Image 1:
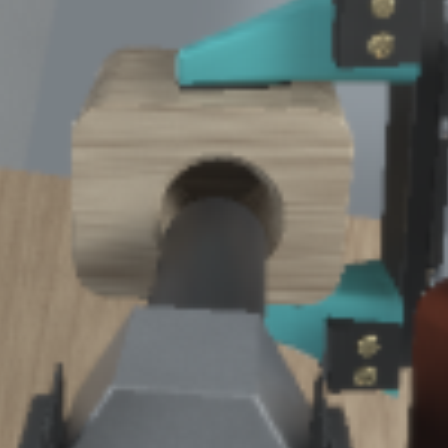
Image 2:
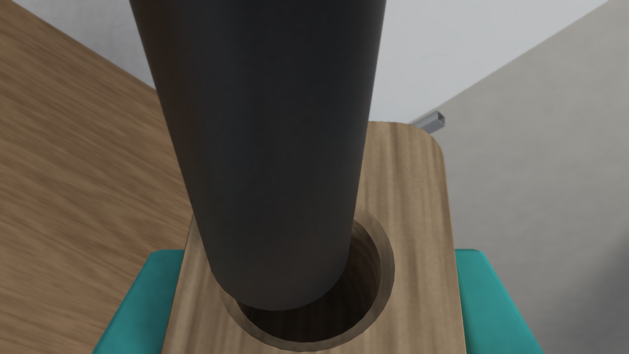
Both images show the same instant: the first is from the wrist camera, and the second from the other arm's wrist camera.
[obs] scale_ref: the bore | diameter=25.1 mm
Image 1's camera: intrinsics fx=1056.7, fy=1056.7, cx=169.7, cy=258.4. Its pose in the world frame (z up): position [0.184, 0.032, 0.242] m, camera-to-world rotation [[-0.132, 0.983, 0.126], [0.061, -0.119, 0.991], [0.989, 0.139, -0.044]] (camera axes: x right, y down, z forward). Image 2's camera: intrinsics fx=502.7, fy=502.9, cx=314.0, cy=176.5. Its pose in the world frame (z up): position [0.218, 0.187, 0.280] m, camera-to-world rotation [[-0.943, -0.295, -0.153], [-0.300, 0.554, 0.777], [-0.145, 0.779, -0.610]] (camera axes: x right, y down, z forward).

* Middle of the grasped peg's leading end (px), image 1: (215, 245)
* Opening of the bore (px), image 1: (217, 218)
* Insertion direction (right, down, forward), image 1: [0.05, -0.41, 0.91]
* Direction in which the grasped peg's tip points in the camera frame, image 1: [0.09, -0.39, 0.92]
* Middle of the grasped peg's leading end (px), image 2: (278, 243)
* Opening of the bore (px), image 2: (305, 261)
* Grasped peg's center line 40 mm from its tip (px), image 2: (263, 23)
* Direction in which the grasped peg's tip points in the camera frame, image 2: [-0.02, 0.61, 0.79]
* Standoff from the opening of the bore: 5.3 mm
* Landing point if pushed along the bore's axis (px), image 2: (280, 259)
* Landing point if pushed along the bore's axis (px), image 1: (215, 236)

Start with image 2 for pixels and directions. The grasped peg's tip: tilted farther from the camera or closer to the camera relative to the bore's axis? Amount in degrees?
Closer, 2°

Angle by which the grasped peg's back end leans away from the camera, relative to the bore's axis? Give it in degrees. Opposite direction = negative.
2

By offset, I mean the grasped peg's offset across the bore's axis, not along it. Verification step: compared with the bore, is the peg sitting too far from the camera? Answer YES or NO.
YES

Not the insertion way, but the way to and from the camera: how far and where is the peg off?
0.8 mm too far from the camera
